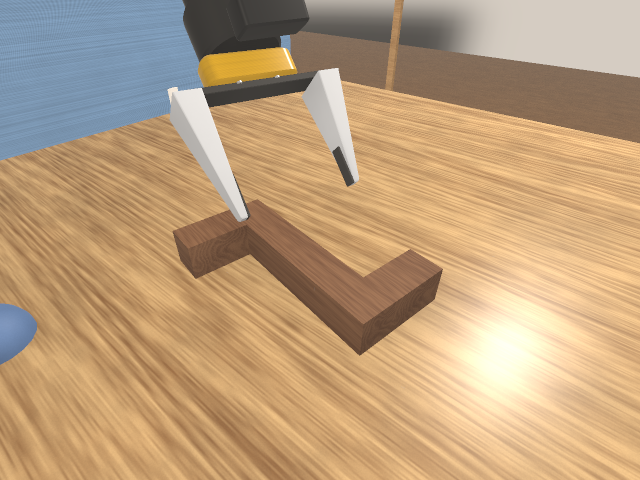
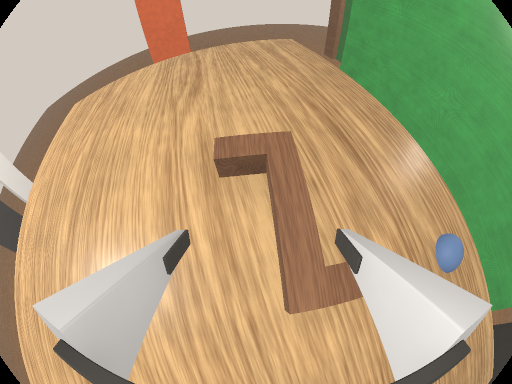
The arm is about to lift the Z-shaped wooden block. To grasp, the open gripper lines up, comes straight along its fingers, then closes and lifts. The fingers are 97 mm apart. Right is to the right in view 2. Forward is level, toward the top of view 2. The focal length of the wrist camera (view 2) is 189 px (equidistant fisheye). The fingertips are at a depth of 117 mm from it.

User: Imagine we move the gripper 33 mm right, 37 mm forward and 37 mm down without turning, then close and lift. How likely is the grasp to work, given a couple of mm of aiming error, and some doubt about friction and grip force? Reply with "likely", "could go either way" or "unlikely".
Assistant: likely

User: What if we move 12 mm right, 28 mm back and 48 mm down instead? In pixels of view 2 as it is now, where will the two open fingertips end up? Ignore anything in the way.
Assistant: [219, 283] and [332, 281]

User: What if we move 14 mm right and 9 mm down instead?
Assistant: [213, 241] and [348, 238]
